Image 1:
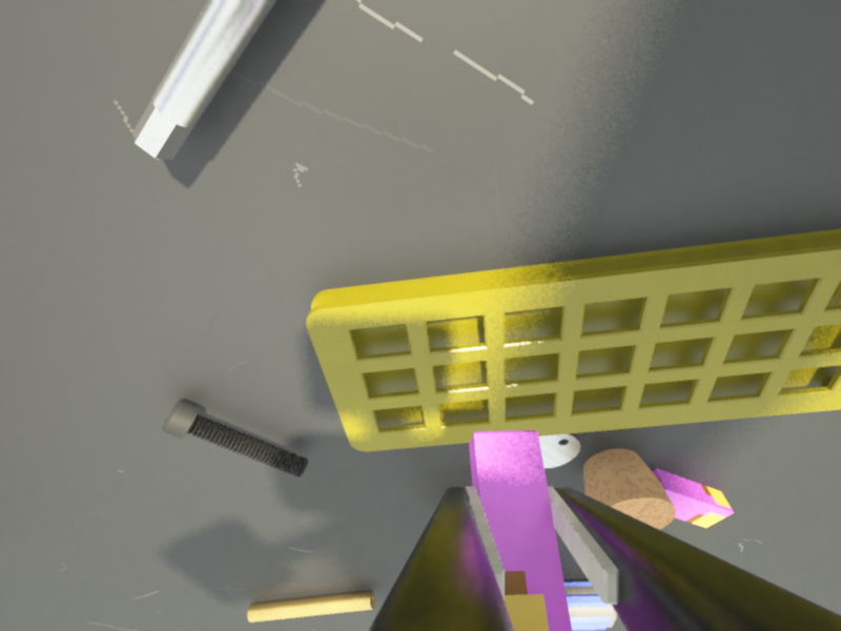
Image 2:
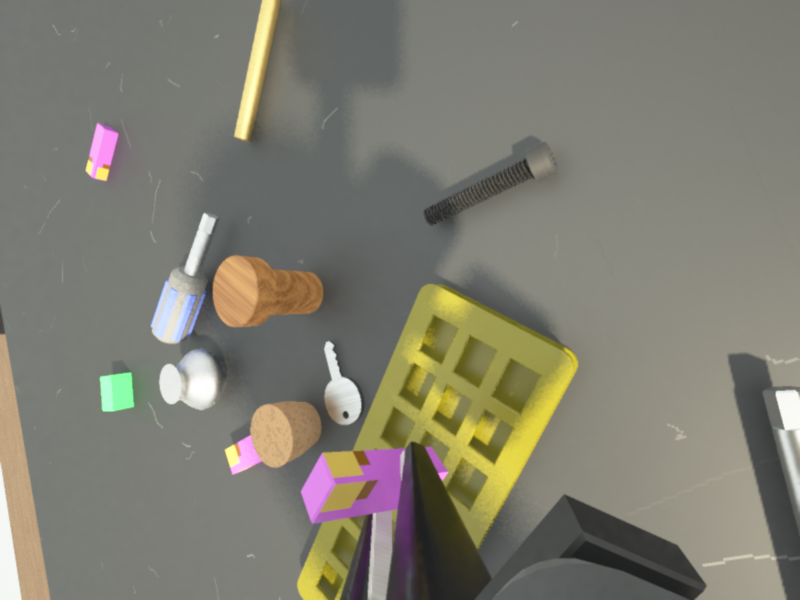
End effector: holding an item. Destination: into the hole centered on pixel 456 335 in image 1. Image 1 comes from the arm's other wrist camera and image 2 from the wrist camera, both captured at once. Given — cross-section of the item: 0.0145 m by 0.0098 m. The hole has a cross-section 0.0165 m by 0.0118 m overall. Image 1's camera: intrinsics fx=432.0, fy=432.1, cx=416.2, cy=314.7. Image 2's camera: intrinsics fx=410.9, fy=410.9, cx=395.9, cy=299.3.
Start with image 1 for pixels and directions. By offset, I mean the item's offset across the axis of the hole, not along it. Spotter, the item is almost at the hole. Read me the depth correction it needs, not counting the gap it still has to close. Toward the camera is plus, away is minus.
+5.7 mm

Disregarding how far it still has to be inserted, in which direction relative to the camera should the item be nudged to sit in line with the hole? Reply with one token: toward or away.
toward

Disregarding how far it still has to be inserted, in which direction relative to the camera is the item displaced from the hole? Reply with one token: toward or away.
away

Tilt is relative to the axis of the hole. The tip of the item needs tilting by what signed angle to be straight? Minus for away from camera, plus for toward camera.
-21°

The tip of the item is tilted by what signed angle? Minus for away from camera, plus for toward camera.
+21°

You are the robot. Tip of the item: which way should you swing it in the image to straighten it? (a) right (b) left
b

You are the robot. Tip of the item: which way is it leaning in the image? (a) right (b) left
a

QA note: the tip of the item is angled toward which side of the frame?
Right

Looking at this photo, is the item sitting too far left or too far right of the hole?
It's sitting too far right.

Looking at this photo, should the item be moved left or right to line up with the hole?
It should be moved left.
